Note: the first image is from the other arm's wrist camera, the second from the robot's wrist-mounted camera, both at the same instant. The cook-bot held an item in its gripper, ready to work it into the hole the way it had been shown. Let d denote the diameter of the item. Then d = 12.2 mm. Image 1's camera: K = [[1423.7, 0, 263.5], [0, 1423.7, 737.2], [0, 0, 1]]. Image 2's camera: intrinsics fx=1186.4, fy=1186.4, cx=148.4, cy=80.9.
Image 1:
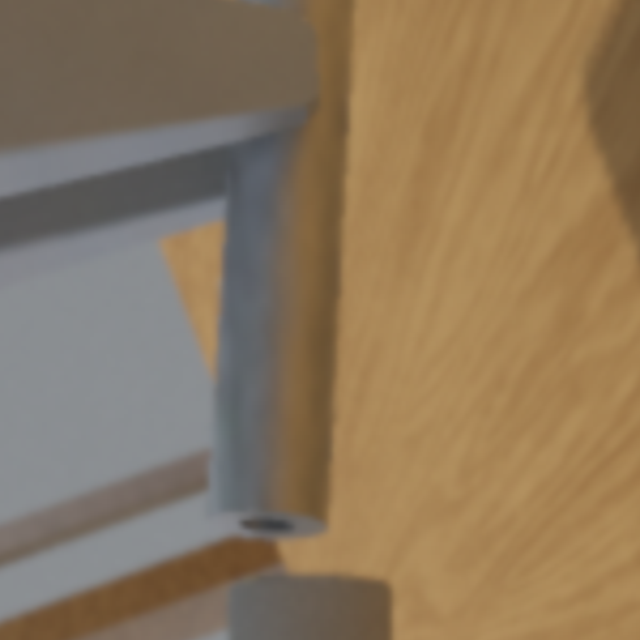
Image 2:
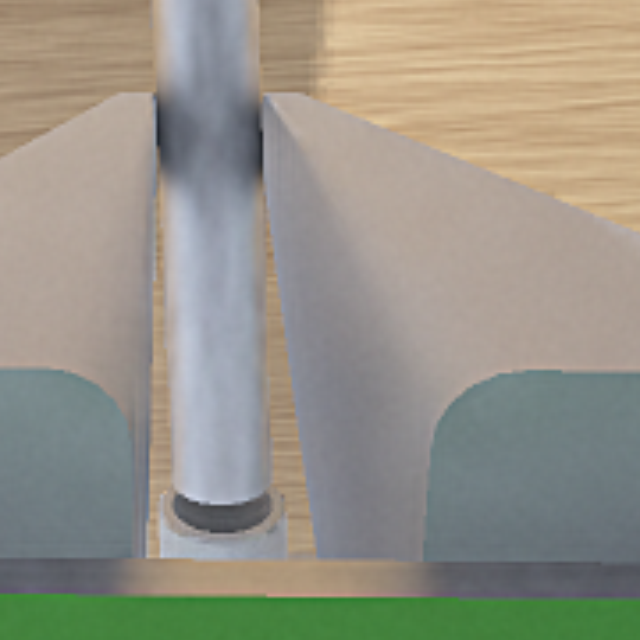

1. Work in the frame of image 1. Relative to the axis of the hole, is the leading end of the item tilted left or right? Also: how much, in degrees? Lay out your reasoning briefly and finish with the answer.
Leading end at [267, 525]
30 mm back along its center line: [283, 234]
If it were straight, that would be at [267, 231]
The difference has a component of 16.1 px right
At about 9.89 px/mm, that's 16.1 / 9.89 = 1.6 mm
Its rear end leans asin(1.6 / 30) = 3° that way, so its leading end points left
Answer: 3° left
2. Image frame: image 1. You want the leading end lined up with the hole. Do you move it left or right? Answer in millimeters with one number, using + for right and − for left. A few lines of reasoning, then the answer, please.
Leading end at [267, 525], hole at [310, 586]
Gap along the axis ≈ 6.2 mm
Pushed straight in, it lands at [267, 586]
Its miss has a component of 42.9 px left
Scale that way ≈ 10.07 px/mm
Offset = 42.9 / 10.07 = 4.3 mm
Answer: +4.3
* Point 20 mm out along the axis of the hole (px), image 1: [310, 388]
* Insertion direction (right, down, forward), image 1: [0.00, 1.00, -0.06]
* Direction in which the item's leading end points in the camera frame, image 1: [-0.05, 1.00, -0.08]
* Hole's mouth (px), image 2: [222, 503]
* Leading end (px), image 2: [222, 478]
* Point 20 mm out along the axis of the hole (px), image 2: [219, 357]
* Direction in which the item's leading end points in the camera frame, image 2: [0.04, 0.98, 0.17]
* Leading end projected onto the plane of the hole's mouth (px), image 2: [223, 523]
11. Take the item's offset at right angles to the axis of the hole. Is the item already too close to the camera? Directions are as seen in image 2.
Yes
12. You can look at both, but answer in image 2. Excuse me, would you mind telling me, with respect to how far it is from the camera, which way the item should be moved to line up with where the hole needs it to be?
Farther from the camera
